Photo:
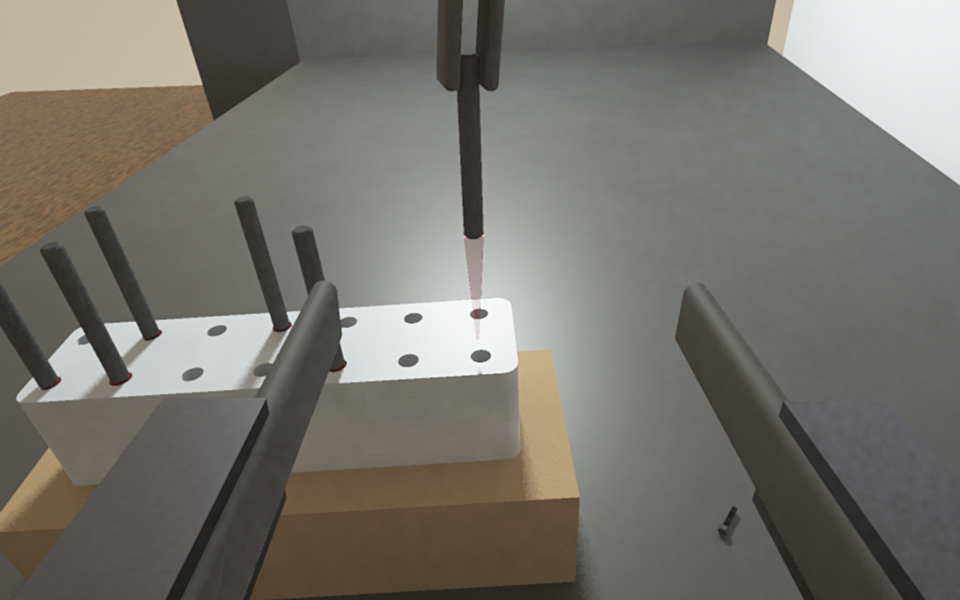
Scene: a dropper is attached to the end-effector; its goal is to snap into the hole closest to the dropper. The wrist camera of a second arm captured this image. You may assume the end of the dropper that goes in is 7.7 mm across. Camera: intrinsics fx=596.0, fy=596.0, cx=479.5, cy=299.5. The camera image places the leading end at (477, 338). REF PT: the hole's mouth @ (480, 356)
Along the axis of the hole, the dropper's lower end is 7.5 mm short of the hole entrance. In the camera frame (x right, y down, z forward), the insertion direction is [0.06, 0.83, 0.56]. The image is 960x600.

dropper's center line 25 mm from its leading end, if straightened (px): (473, 290)
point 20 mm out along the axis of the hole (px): (477, 318)
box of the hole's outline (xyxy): [470, 349, 491, 363]

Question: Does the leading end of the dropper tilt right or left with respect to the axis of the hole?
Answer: left

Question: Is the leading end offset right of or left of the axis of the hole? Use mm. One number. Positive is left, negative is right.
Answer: +0.8
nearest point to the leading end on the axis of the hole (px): (479, 342)
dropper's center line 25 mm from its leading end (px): (475, 288)

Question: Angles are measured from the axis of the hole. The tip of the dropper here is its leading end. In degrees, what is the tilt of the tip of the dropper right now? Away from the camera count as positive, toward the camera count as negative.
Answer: -2.6°
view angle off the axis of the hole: 50.5°
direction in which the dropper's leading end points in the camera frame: [0.03, 0.85, 0.52]
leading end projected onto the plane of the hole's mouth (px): (478, 352)

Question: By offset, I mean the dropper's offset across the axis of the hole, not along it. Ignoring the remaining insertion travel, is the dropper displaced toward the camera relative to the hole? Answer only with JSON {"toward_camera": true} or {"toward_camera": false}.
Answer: {"toward_camera": false}
